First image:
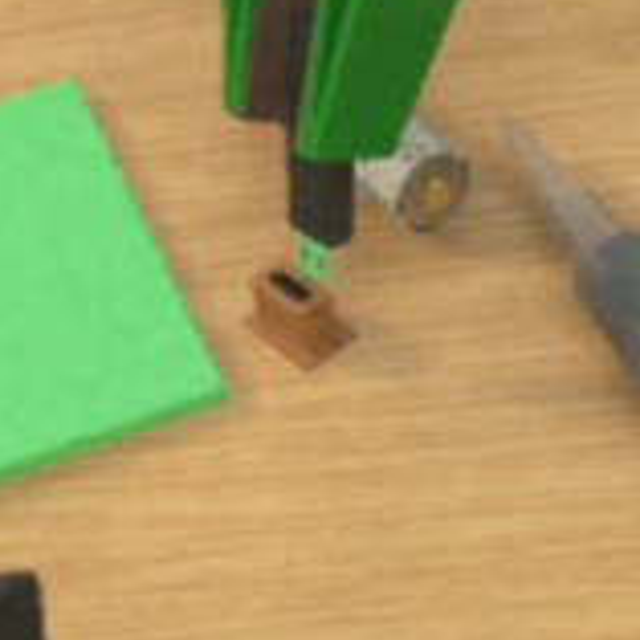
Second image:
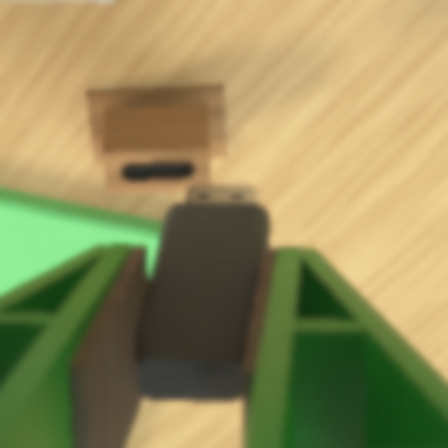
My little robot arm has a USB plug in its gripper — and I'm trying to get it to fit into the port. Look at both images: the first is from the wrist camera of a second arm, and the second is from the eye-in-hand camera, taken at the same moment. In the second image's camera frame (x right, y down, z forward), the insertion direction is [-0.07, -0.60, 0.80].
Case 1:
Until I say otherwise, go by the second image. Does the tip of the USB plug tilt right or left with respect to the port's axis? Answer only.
right
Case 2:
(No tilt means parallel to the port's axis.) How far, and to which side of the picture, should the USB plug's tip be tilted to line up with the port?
6.0° to the left
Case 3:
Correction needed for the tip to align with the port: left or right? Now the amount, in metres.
left, 0.0073 m
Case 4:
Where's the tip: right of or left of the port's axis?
right
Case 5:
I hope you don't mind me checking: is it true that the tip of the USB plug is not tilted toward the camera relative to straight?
Yes
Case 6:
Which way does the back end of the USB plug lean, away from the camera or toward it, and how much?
Toward the camera, 15.6 degrees.
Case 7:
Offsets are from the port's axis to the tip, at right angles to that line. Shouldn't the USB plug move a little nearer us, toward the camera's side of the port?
No
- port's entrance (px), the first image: (290, 285)
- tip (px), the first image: (319, 277)
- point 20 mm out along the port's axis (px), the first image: (266, 177)
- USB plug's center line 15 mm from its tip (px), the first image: (320, 179)
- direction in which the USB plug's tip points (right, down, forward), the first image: [-0.04, 0.78, 0.62]
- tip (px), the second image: (223, 193)
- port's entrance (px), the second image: (157, 171)
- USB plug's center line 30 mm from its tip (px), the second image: (198, 336)
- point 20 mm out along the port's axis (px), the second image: (157, 297)
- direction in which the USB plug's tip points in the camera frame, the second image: [0.03, -0.36, 0.93]
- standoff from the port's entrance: 0.0054 m
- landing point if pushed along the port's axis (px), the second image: (221, 162)
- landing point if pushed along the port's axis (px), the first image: (325, 305)
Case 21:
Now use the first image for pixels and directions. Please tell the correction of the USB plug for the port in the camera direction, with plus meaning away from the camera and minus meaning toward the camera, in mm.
+5.8 mm
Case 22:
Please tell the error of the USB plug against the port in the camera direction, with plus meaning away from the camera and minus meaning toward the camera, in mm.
-5.8 mm
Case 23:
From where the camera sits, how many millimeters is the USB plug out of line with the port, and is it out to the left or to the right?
4.5 mm, to the right
